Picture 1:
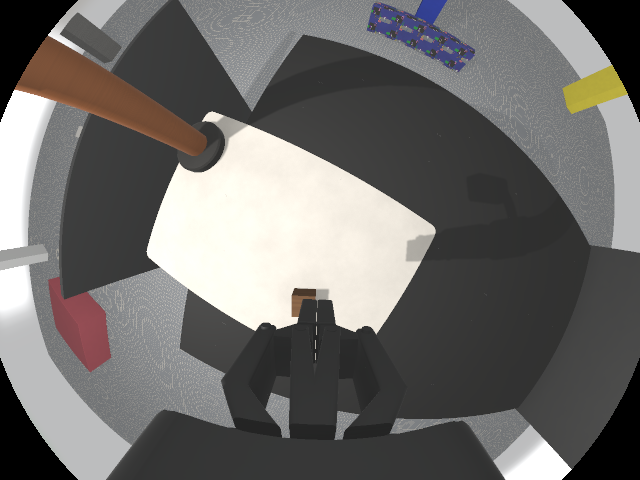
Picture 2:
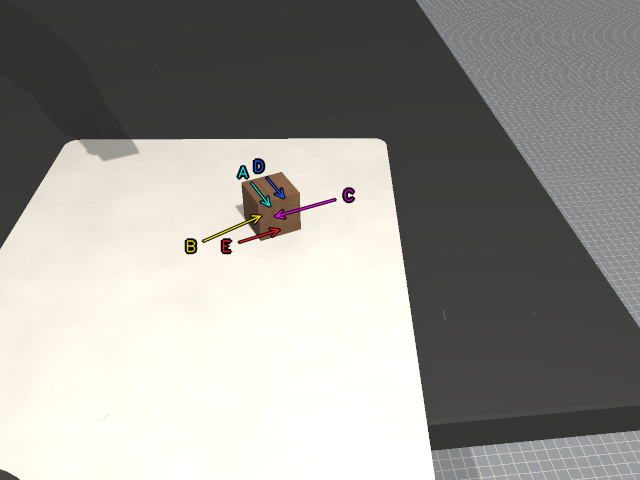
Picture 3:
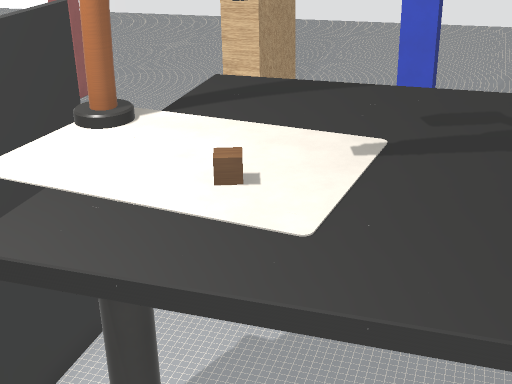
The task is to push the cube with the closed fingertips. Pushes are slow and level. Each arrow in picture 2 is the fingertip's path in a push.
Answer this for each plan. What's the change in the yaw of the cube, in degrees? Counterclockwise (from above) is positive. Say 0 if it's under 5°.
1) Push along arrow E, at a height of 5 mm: 45
